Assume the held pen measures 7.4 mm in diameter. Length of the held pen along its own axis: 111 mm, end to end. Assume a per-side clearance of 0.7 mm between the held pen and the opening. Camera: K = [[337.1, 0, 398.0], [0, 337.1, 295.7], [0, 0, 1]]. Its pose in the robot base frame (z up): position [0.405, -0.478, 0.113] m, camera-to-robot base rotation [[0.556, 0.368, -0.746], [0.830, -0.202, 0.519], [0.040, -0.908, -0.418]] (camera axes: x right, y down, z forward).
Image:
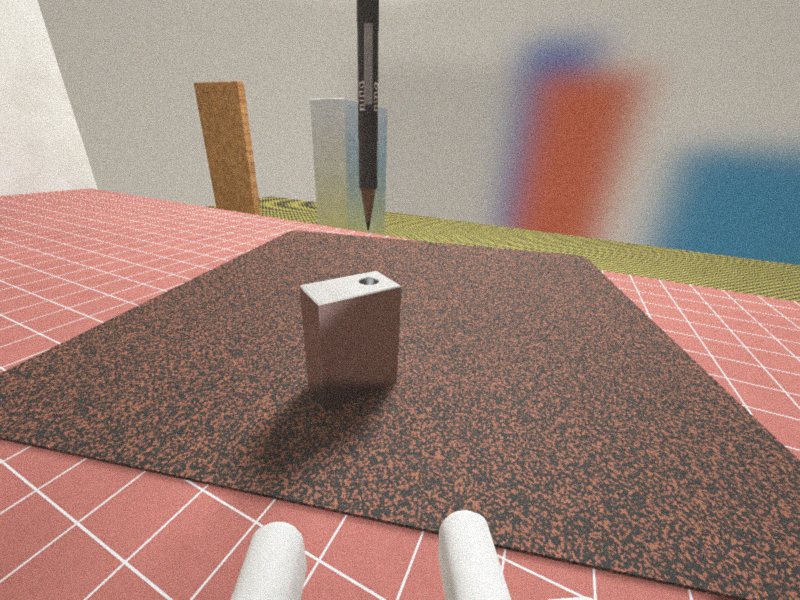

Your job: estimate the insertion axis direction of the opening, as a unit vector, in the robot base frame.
[0.00, 0.00, -1.00]
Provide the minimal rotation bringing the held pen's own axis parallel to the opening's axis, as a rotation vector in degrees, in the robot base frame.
[0, 0, 0]
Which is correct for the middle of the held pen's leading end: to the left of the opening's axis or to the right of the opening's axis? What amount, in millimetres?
0.3 mm left
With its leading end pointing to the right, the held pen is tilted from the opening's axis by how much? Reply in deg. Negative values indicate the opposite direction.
0
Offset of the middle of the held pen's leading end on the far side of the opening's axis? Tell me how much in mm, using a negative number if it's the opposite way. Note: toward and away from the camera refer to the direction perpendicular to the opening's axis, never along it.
-0.6
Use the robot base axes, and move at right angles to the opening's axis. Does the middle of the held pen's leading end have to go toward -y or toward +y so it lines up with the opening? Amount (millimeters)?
0.6 mm +y
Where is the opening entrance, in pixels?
[368, 281]
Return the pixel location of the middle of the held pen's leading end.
[368, 230]
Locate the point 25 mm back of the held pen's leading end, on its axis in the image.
[368, 167]
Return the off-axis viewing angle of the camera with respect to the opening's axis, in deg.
68
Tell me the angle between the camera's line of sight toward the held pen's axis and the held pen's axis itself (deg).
76
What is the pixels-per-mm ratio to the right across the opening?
2.2
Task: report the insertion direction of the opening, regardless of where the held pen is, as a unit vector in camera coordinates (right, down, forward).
[-0.04, 0.91, 0.42]
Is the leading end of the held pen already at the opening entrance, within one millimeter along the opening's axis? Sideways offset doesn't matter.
no
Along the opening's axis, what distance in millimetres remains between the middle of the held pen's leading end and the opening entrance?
23.4 mm
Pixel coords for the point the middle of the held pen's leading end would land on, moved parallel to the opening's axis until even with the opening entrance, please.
[368, 281]
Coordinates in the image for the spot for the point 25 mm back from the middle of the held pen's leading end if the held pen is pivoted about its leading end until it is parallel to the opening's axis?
[368, 167]
